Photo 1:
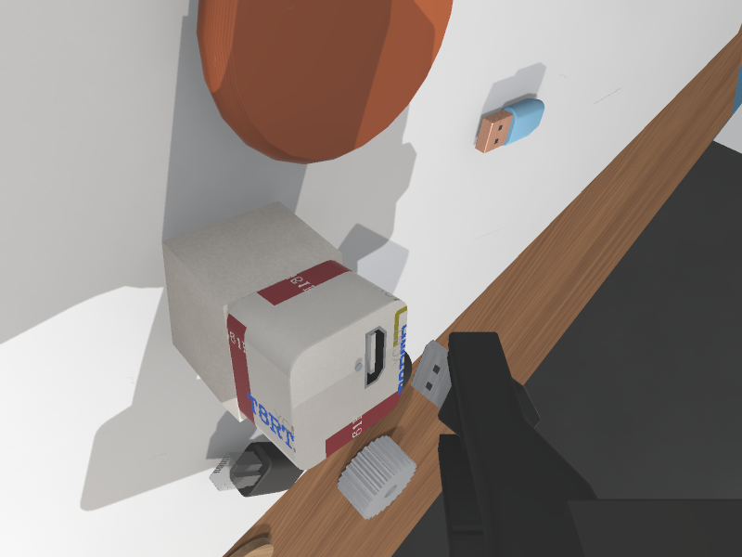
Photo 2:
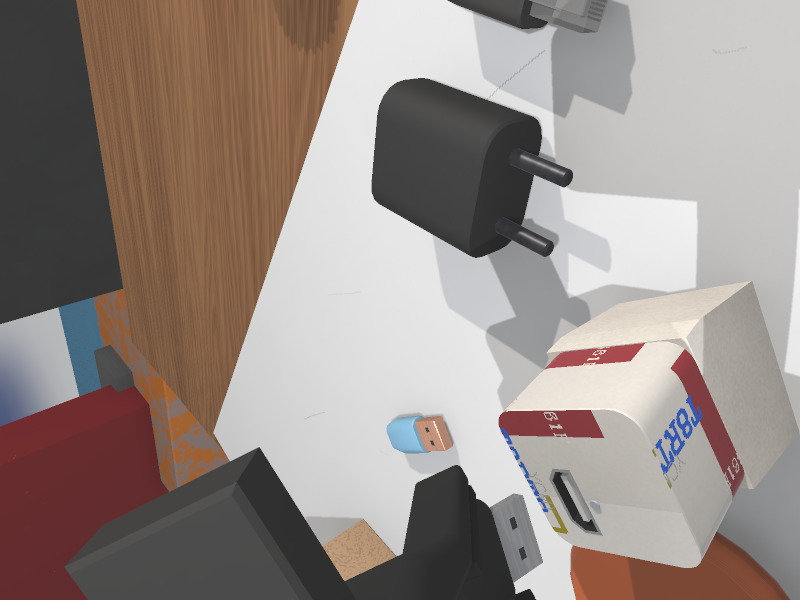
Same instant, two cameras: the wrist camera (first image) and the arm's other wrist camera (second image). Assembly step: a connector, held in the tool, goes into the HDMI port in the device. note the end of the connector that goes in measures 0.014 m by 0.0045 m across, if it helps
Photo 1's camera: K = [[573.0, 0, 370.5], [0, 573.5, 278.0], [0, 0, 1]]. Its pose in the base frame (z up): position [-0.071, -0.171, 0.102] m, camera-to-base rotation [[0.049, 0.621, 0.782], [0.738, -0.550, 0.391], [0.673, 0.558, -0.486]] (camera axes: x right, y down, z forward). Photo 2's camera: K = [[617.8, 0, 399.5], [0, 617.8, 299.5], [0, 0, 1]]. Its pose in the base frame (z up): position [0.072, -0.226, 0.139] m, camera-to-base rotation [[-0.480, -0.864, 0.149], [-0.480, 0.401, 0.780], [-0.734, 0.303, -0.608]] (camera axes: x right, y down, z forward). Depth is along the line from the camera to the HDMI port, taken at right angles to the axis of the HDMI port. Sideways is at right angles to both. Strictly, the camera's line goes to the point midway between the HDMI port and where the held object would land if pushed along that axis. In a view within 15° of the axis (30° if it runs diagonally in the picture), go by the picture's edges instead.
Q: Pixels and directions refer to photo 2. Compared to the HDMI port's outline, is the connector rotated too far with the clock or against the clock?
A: against
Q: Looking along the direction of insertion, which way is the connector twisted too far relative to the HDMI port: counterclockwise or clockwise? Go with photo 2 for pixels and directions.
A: counterclockwise
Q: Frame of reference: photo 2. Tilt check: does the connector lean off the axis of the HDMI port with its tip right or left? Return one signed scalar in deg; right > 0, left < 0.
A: 15
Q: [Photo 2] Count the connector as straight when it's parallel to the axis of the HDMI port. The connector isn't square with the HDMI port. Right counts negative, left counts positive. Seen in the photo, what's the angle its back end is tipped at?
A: 15°
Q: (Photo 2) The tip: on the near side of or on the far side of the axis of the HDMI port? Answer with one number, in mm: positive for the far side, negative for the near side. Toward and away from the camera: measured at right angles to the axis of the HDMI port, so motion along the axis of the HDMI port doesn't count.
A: 5
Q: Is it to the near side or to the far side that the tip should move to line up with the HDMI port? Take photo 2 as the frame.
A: Near side
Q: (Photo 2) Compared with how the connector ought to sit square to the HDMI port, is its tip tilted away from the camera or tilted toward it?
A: Away from the camera
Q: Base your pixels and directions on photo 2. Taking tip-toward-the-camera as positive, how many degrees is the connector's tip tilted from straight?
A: -4 degrees
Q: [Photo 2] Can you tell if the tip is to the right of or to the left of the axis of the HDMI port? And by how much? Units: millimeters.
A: 4 mm left
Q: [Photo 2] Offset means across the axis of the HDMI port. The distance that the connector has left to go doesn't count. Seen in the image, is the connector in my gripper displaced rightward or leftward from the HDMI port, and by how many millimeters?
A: Leftward, 4 mm
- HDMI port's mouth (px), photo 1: (375, 356)
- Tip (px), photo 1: (423, 360)
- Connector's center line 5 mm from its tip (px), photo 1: (441, 374)
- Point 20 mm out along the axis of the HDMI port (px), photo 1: (444, 404)
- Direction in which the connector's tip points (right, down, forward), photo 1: [-0.74, -0.55, 0.37]
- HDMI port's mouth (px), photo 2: (572, 501)
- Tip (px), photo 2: (526, 526)
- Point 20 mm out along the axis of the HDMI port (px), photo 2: (518, 575)
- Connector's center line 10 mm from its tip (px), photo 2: (488, 549)
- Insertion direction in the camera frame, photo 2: [0.66, -0.48, 0.58]
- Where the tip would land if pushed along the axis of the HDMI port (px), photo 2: (547, 498)
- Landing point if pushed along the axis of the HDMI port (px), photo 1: (396, 342)
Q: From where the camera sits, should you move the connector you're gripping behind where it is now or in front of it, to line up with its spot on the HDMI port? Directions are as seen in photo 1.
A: In front
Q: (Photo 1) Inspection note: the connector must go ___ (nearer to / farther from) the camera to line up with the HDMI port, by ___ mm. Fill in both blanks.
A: Nearer to, 4 mm
